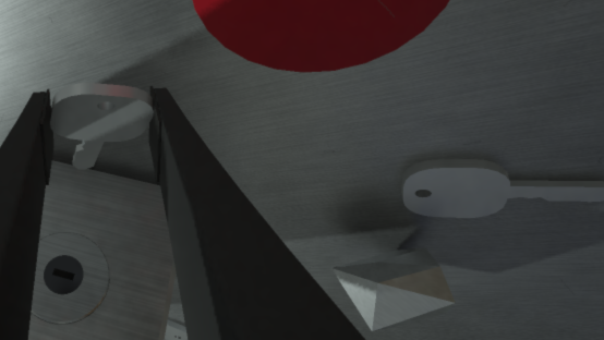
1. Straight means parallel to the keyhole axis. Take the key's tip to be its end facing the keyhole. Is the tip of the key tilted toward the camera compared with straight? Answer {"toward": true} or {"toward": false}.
{"toward": false}
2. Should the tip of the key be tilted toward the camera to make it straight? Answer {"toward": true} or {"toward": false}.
{"toward": true}
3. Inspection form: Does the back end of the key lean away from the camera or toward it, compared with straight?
The back end leans 13.5° toward the camera.
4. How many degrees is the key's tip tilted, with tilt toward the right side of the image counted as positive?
-8.5°
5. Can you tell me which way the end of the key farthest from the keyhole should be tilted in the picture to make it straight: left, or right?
Left
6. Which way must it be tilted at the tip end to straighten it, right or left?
right
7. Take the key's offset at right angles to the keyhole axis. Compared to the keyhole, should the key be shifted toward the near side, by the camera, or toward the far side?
Toward the near side, 21 mm.
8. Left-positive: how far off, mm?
-8 mm
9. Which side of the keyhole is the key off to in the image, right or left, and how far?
Right, 8 mm
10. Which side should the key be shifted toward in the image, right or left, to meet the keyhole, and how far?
Left, 8 mm
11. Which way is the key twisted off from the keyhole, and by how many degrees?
Counterclockwise, 16.9°
